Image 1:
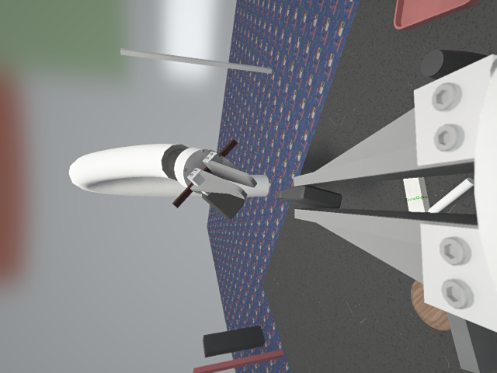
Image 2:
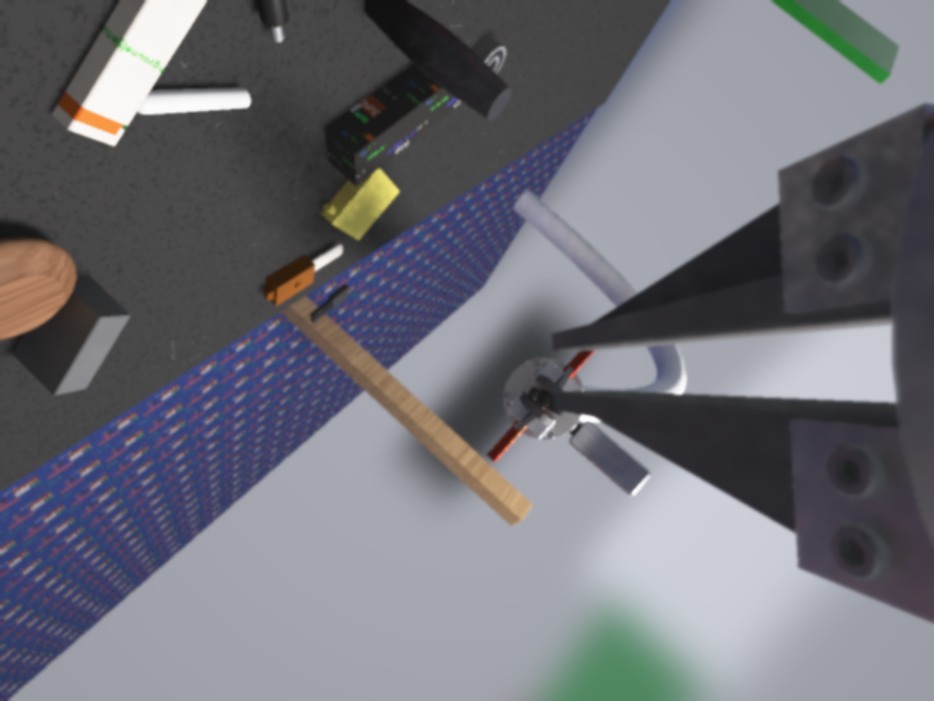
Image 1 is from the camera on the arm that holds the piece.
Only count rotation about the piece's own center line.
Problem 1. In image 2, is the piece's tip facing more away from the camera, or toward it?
toward

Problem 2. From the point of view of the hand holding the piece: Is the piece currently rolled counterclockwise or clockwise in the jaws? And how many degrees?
clockwise, 14.9 degrees

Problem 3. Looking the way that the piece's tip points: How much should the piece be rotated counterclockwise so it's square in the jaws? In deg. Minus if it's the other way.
14.9

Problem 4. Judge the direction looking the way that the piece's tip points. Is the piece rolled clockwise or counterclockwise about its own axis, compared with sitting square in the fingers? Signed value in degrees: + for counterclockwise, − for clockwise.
-14.9

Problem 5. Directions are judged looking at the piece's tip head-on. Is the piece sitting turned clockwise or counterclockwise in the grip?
counterclockwise
